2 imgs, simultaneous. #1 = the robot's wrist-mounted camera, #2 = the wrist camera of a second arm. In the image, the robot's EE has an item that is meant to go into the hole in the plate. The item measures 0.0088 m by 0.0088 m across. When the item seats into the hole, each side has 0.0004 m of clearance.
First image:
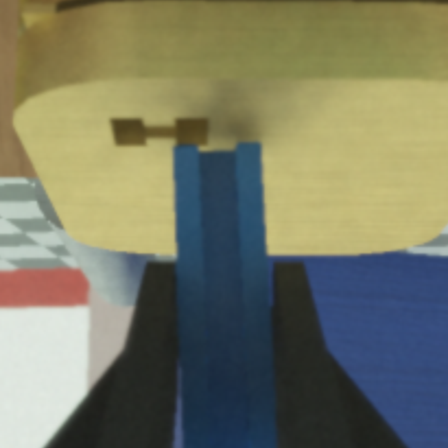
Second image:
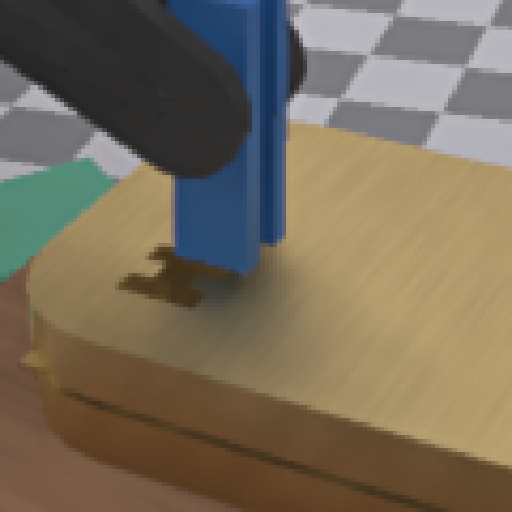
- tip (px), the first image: x=217, y=153
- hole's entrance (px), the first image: x=160, y=132
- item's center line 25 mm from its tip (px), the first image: x=228, y=403
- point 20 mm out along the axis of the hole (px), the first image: x=157, y=334
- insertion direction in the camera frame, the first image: [0.00, -0.97, 0.25]
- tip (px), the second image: x=230, y=247
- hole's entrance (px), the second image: x=177, y=275
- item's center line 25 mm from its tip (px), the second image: x=229, y=30
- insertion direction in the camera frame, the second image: [0.02, 0.84, 0.54]
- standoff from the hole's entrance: 1 mm
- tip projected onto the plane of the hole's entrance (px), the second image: x=230, y=257
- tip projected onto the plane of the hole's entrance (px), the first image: x=217, y=142

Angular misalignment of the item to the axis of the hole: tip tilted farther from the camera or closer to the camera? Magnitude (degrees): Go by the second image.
closer, 2°

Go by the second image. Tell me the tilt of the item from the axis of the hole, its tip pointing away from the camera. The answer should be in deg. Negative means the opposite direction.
-2

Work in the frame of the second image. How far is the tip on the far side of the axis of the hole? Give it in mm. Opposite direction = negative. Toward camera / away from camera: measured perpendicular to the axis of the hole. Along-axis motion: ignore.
3

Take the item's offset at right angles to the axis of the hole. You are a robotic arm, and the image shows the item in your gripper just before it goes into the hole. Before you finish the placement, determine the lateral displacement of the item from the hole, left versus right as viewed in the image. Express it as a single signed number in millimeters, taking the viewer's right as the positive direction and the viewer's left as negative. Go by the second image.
+6 mm

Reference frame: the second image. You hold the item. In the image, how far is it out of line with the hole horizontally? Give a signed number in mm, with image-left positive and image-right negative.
-6 mm

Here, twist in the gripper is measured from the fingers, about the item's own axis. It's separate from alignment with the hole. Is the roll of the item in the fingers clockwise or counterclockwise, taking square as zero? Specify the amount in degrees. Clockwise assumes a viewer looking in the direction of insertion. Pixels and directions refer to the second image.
0°

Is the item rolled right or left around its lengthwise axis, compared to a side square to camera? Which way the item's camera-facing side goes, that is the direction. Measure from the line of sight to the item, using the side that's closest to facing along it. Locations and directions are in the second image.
left

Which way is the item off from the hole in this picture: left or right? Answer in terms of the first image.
right

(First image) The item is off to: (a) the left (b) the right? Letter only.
b
